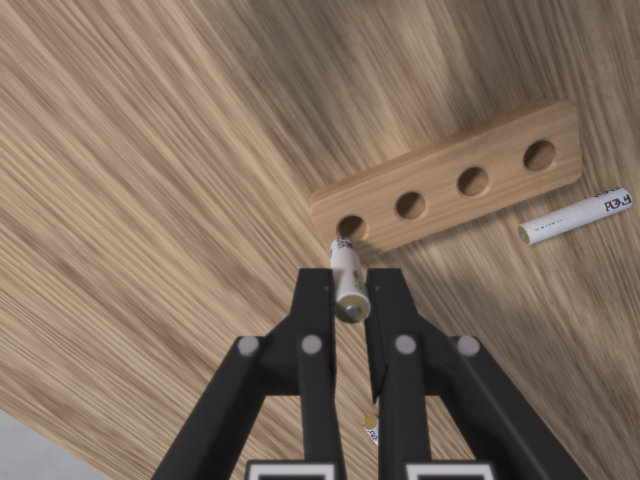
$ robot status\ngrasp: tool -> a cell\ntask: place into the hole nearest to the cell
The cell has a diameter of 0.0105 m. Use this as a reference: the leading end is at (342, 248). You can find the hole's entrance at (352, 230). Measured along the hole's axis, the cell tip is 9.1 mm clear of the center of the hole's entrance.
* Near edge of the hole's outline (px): (350, 216)
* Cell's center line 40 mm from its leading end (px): (351, 301)
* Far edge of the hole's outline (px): (355, 242)
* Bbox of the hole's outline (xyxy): [338, 216, 367, 242]
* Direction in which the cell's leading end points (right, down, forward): [0.00, -0.36, 0.93]
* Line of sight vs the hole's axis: 23 degrees
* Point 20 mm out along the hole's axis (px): (357, 250)
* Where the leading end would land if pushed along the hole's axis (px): (341, 239)
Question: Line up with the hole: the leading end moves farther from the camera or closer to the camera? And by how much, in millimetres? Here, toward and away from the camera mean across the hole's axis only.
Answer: Closer, 3.5 mm
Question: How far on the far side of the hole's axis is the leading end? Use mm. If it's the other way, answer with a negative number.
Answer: +3.5
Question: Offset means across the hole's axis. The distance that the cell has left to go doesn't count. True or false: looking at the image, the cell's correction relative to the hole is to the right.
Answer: True
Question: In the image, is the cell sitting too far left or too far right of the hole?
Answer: Left
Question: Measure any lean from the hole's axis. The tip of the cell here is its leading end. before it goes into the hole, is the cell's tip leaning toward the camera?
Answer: no
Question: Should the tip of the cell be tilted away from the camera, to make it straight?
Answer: No
